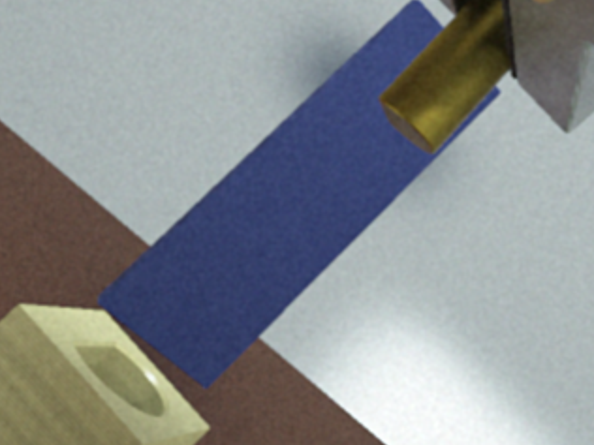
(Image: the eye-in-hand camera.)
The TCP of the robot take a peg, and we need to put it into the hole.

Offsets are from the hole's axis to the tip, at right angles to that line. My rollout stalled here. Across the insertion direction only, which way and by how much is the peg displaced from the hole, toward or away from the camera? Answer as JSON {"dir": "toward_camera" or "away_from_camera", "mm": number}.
{"dir": "away_from_camera", "mm": 10.1}
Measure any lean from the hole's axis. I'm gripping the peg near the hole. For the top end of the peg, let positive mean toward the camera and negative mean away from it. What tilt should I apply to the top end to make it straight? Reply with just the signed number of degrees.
5
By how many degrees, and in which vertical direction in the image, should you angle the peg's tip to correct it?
3° up
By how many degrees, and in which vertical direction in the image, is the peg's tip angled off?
3° down
